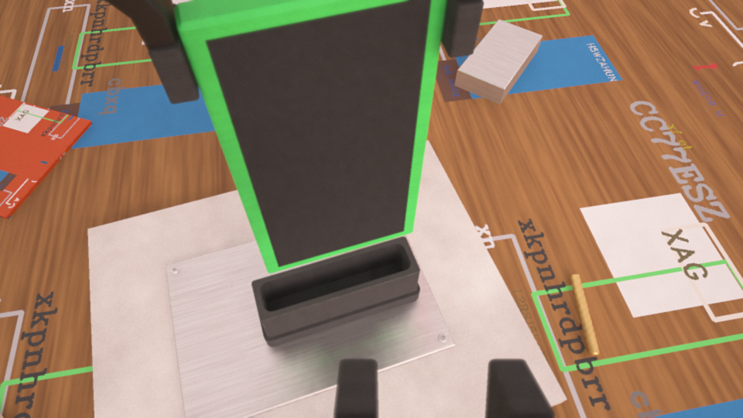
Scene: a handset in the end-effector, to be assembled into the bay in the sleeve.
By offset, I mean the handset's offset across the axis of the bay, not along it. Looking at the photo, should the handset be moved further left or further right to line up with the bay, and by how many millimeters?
Further left, 3.2 mm
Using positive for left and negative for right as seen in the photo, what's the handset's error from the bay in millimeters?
-3.2 mm
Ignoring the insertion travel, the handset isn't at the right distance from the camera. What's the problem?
It's too far from the camera.
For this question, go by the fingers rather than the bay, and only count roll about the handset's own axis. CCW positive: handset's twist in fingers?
+4.3°
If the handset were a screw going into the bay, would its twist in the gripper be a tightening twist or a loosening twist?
It would be a loosening twist of 4.3 degrees.
